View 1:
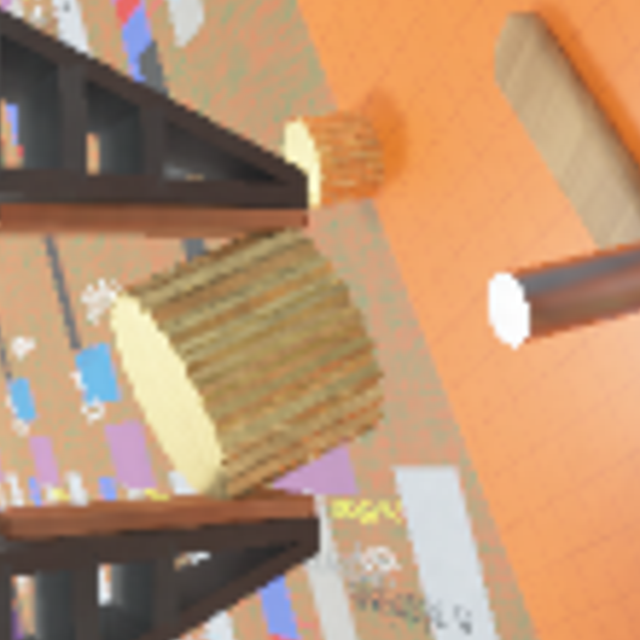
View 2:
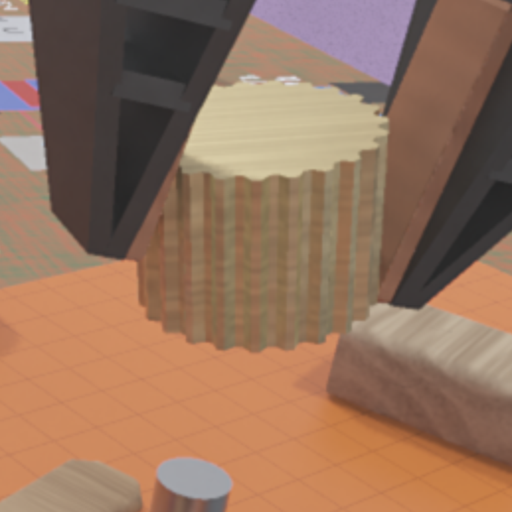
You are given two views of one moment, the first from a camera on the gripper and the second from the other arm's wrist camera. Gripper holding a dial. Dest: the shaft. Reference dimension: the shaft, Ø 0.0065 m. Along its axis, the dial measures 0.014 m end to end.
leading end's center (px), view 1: (320, 327)
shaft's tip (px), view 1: (507, 309)
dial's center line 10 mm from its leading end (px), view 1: (213, 379)
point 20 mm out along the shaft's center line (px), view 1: (298, 360)
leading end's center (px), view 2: (255, 291)
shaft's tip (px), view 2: (194, 477)
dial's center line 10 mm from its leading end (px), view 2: (256, 177)
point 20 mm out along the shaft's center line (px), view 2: (238, 264)
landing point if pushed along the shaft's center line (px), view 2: (216, 474)
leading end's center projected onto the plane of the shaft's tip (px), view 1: (501, 284)

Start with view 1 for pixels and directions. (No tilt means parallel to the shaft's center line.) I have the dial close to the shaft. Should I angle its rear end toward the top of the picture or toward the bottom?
Top

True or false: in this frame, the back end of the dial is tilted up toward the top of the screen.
False

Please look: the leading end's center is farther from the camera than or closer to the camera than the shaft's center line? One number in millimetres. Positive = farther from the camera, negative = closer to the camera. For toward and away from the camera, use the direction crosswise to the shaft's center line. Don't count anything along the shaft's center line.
0.1
